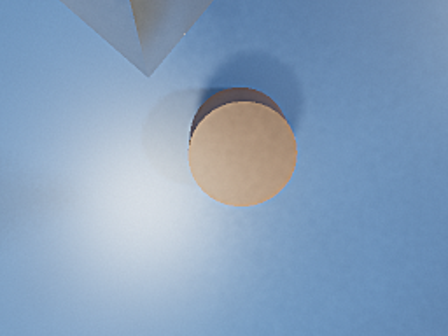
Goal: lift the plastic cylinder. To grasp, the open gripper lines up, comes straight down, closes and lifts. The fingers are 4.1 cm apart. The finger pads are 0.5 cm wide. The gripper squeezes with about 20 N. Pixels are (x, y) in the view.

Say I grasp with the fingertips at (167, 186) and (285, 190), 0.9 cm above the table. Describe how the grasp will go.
A finger catches its edge, and pushes it aside.
